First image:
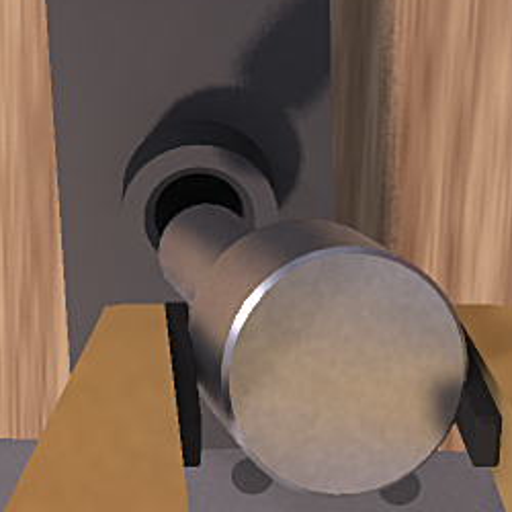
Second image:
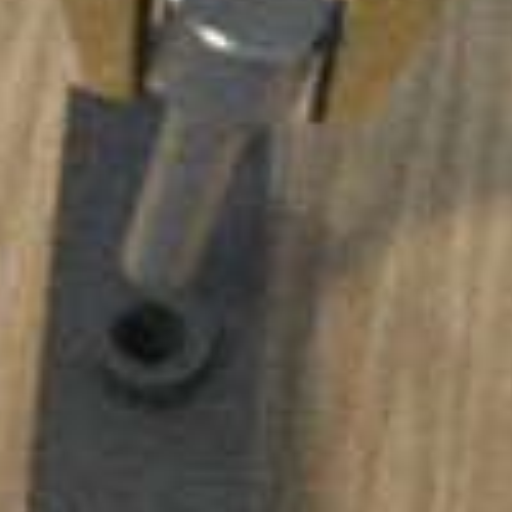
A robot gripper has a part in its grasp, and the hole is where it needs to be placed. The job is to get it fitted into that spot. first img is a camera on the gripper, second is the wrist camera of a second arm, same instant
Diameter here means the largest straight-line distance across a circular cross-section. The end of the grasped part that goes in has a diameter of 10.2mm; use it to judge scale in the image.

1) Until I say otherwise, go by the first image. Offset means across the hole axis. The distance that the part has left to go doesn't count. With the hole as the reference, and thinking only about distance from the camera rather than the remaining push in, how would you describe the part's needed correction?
Further from the camera

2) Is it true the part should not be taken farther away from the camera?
No

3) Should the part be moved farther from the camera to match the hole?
Yes

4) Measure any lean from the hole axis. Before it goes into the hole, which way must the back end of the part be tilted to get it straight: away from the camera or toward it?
The back end must be tilted 12° away from the camera.

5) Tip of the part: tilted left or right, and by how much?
Left by 12°
